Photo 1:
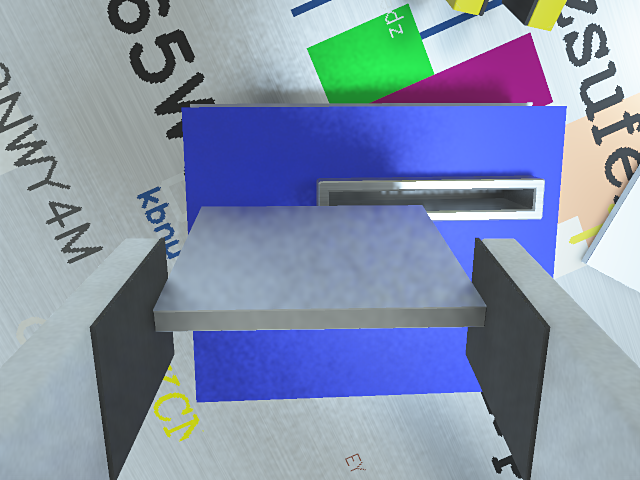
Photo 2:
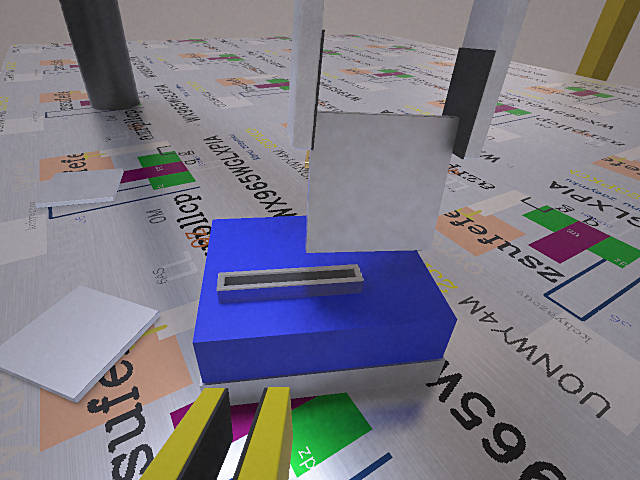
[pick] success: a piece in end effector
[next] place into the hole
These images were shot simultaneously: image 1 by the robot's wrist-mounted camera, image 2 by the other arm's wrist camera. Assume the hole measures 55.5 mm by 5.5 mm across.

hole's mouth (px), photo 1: (432, 201)
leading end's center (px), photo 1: (312, 213)
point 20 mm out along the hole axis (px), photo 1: (454, 213)
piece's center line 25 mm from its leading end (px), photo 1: (315, 251)
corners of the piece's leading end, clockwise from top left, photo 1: (201, 206), (422, 204), (421, 219), (202, 221)
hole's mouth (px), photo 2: (291, 276)
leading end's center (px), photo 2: (368, 249)
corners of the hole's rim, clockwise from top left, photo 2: (224, 276), (353, 268), (356, 276), (223, 285)
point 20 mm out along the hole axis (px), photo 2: (291, 238)
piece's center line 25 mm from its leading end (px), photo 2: (376, 193)
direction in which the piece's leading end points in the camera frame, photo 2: [-0.06, 0.89, 0.45]
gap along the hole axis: 1.14 cm
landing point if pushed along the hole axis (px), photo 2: (365, 270)
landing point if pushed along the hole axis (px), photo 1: (309, 205)

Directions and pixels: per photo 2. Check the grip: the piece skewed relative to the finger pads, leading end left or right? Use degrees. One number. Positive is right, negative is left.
2

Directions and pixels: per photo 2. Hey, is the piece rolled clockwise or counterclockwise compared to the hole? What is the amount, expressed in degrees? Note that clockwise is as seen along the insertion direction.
0°

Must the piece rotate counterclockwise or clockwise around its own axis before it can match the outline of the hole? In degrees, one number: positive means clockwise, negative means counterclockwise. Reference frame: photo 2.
0

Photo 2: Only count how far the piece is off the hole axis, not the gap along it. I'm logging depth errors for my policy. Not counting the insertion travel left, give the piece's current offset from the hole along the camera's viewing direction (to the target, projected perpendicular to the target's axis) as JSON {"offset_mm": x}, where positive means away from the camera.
{"offset_mm": 7.9}

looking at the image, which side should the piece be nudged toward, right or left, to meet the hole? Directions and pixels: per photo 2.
left

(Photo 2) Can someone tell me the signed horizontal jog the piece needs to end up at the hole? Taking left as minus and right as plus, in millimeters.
-31.9 mm

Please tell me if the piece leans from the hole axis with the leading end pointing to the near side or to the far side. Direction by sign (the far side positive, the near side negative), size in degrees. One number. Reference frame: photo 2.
-9

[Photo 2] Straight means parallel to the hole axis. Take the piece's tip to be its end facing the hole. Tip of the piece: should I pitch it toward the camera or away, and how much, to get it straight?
Away, 9°

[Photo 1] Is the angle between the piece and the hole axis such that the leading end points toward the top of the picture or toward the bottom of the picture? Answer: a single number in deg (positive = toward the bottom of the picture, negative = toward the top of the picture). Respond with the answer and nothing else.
-9

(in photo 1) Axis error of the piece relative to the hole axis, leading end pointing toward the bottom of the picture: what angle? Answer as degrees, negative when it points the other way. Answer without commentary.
-9

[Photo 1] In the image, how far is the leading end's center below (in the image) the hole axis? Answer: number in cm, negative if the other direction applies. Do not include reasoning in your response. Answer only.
0.09

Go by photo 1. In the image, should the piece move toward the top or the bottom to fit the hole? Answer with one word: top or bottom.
top
